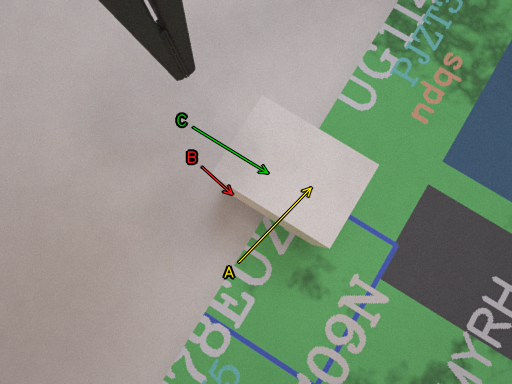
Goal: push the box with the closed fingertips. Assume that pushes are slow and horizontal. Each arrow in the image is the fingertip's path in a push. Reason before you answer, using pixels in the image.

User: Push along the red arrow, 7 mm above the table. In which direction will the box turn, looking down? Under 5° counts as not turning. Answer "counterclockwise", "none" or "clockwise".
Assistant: Center of mass: (289, 178)
Path: (202, 167) to (232, 194)
Looking along the push, its line passes 28 mm right of the center of mass.
Pushing on the right turns it counterclockwise.
Answer: counterclockwise
